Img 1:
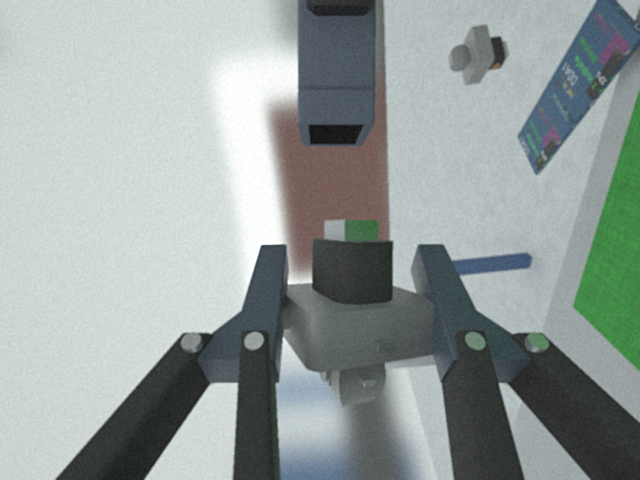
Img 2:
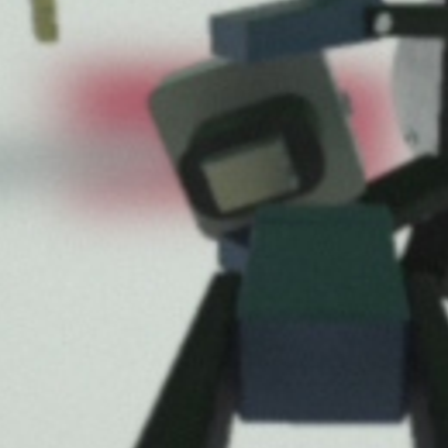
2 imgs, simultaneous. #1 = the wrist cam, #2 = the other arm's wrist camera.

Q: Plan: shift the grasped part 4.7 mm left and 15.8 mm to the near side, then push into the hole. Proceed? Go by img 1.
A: Not yet. Twist the grasped part 19° counterclockwise, as seen from its tail end. Then make that move, and slide it straight in.
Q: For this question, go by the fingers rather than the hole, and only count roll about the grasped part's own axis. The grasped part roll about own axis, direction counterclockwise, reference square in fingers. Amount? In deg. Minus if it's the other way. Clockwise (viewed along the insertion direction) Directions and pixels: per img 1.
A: -19
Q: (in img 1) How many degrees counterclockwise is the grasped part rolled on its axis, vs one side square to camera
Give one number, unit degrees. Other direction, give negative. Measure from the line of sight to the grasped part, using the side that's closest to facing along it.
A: -25
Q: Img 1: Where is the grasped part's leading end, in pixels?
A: (349, 220)
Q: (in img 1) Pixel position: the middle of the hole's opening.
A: (334, 135)
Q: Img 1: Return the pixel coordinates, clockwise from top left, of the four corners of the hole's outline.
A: (308, 124), (364, 124), (355, 144), (310, 144)
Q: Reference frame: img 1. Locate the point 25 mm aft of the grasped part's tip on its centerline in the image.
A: (349, 297)
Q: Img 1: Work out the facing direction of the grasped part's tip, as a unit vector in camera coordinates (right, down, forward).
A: [0.00, -1.00, -0.05]
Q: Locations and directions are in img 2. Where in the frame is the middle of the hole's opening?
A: (322, 250)
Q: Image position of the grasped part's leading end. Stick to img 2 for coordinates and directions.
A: (249, 178)
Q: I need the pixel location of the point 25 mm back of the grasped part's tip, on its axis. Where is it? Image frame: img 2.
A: (258, 141)
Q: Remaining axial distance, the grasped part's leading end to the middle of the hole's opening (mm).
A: 22.8 mm
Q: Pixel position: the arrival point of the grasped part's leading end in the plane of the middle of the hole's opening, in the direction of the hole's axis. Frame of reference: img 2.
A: (238, 221)
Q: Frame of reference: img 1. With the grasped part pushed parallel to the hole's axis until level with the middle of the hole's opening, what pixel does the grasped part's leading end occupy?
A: (350, 148)
